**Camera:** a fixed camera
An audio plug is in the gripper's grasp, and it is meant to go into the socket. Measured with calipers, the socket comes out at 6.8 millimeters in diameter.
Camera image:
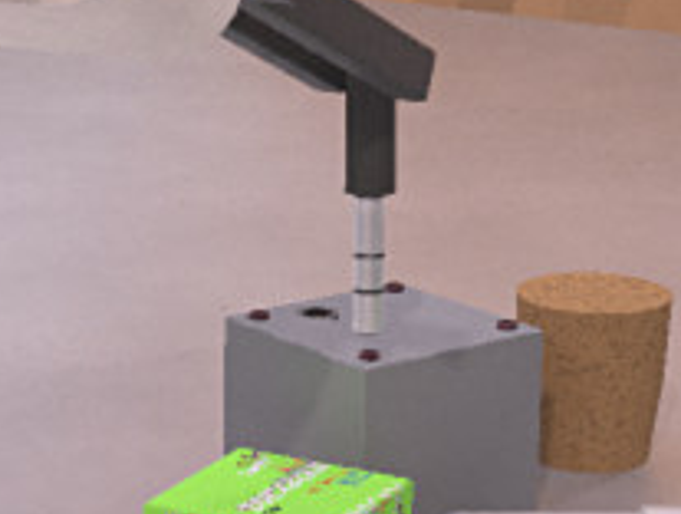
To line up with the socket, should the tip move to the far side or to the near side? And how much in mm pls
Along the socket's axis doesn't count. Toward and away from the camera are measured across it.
Can't tell exactly from this view: probably between 35.0 mm to the far side and 47.0 mm to the far side. I'd look again from closer, or from another side.
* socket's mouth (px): [317, 312]
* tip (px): [368, 333]
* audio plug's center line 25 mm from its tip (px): [369, 216]
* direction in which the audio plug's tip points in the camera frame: [0.02, 0.98, 0.22]
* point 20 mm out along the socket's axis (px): [318, 226]
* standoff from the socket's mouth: 7.9 mm
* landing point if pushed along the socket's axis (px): [367, 370]
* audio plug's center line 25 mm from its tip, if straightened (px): [370, 217]
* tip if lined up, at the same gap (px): [317, 278]
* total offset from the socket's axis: 43.8 mm
